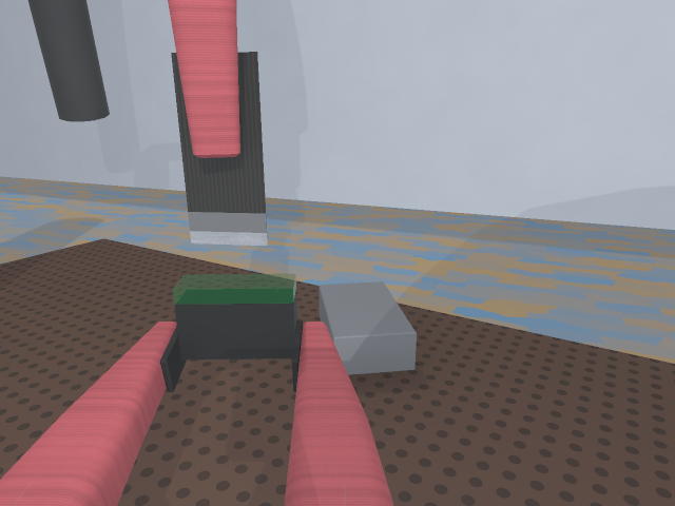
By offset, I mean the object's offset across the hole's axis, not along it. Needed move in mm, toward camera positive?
5.0 mm
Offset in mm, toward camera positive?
-5.0 mm
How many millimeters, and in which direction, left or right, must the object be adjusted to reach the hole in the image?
1.3 mm, right
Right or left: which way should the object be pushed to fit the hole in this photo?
It should be pushed to the right.
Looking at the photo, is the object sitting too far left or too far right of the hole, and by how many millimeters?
Too far left, 1.3 mm
